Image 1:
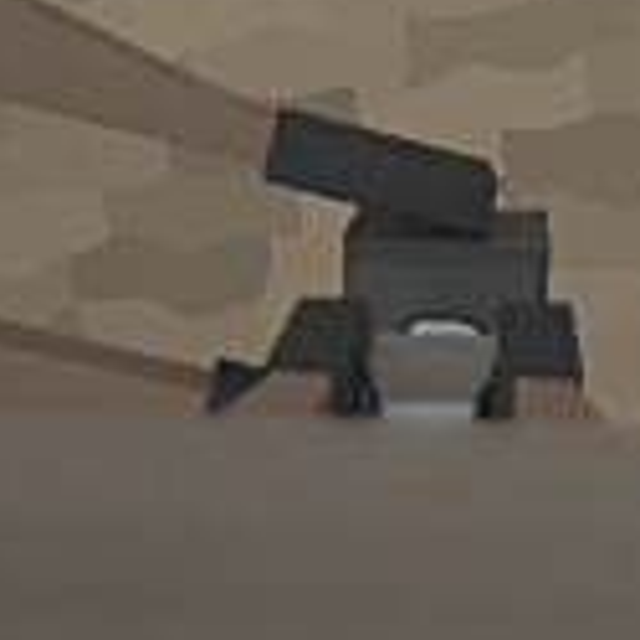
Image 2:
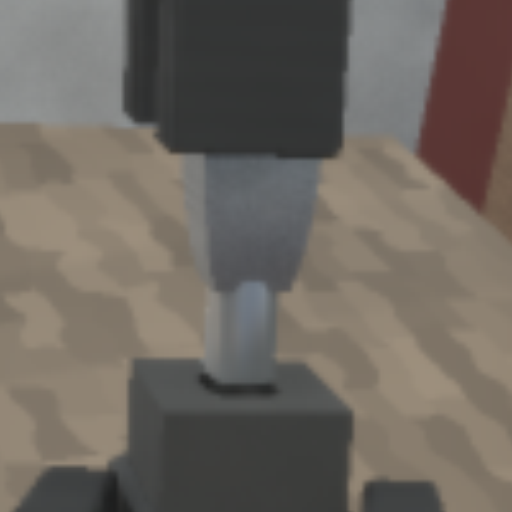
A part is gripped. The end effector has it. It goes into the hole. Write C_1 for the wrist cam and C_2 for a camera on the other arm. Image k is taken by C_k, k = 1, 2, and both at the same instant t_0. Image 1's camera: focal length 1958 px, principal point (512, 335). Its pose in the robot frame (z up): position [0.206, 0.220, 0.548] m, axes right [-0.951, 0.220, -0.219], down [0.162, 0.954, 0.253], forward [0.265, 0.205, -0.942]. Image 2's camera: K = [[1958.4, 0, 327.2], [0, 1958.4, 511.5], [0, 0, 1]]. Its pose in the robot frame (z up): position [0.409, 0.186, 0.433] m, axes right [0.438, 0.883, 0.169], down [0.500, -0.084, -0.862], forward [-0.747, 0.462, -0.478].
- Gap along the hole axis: 0.9 mm
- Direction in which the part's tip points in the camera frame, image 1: [0.00, -0.21, 0.98]
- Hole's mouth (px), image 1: (441, 347)
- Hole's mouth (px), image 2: (237, 384)
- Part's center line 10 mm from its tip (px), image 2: (243, 264)
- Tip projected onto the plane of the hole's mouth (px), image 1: (442, 347)
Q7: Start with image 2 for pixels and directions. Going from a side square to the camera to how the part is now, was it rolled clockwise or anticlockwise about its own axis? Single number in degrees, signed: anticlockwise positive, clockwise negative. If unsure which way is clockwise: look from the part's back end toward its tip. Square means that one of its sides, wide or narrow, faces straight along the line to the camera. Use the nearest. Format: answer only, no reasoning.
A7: 12.0
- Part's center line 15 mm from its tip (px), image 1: (436, 383)
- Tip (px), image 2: (238, 374)
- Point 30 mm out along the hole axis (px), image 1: (429, 420)
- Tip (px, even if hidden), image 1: (442, 349)
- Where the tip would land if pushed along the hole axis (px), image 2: (237, 384)
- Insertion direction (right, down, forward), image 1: [0.00, -0.21, 0.98]
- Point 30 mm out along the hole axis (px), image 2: (256, 44)
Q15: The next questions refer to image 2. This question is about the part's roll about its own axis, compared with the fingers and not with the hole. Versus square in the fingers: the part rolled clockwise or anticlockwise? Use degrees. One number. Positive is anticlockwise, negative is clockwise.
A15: 0.0
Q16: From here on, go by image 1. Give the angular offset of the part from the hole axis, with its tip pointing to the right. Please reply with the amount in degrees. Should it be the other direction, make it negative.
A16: 0.1
